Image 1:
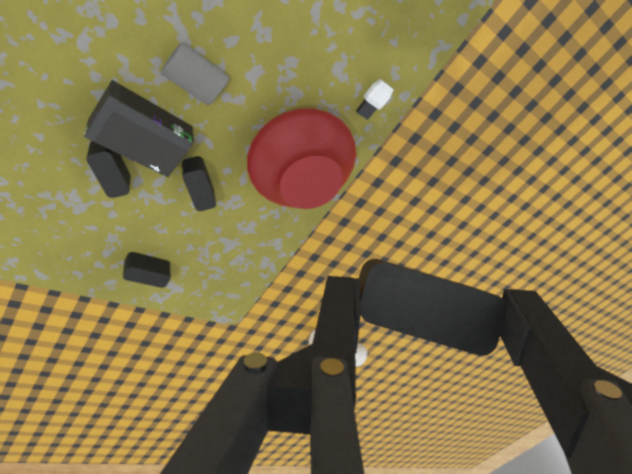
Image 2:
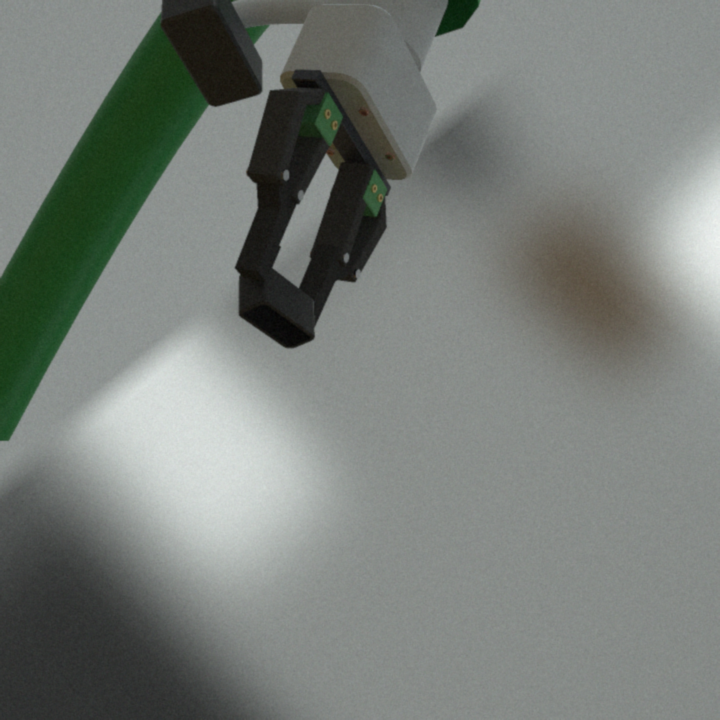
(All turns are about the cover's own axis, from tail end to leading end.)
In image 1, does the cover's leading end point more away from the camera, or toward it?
Away

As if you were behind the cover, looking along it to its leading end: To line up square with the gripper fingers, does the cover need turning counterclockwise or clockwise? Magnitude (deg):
12 degrees counterclockwise

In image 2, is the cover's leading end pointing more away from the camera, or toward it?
Toward
